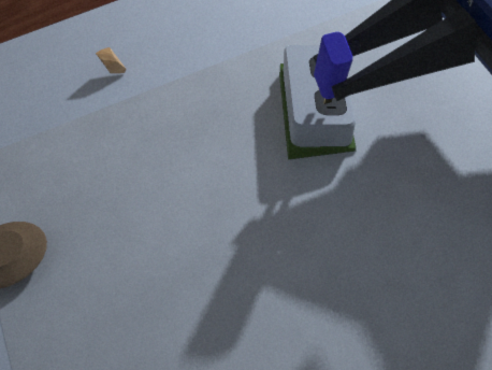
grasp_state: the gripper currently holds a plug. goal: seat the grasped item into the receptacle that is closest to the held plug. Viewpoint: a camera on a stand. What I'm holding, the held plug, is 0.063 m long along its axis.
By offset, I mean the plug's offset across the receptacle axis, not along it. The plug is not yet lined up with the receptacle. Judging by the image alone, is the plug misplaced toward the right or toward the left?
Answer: Toward the left

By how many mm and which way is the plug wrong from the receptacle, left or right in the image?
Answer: 5.1 mm left

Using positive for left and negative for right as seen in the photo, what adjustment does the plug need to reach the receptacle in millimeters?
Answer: -5.1 mm

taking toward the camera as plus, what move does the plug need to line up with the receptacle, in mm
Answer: -5.0 mm

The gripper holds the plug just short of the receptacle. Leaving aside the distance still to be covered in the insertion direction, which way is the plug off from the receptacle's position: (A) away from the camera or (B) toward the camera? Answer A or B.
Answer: B

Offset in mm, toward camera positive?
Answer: 5.0 mm

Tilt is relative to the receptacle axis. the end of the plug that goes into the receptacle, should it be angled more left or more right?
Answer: right

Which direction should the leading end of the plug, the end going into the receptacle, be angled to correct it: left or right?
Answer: right

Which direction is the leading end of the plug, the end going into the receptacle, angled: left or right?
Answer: left

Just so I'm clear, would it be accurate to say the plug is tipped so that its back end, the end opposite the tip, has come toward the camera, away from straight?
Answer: Yes

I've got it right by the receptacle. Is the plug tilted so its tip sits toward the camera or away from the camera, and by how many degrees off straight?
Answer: Tip away from the camera, 20.8°

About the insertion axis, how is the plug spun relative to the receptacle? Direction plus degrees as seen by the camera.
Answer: CCW 15.8°

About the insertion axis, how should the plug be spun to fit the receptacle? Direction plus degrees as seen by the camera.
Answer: CW 15.8°
